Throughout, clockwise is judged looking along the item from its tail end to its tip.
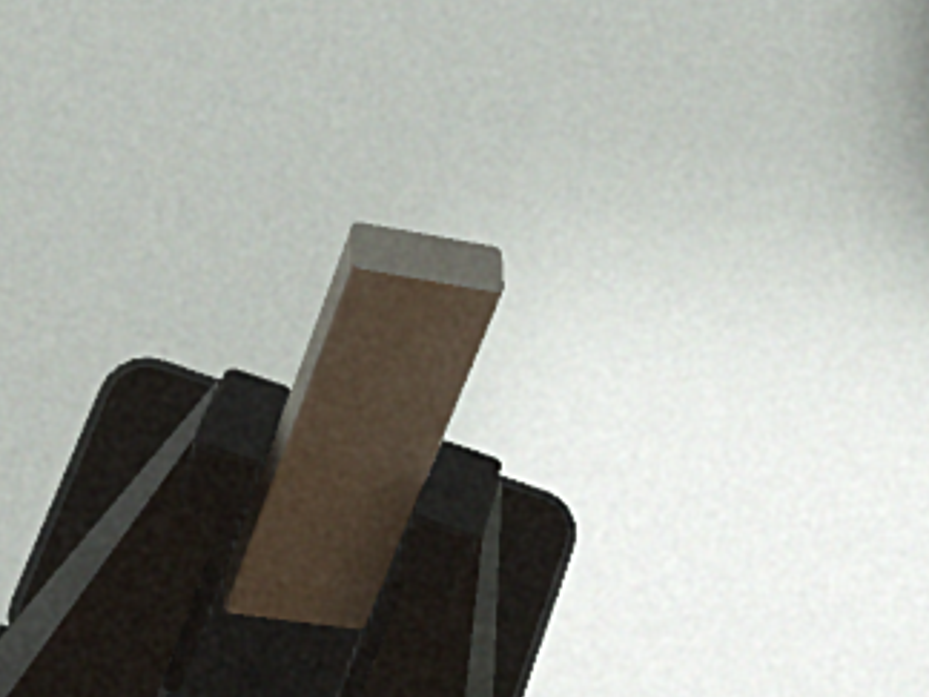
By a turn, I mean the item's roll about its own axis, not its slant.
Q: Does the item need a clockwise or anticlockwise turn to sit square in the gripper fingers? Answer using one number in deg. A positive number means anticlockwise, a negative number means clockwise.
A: +14.5
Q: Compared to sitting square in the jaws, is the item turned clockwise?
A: Yes
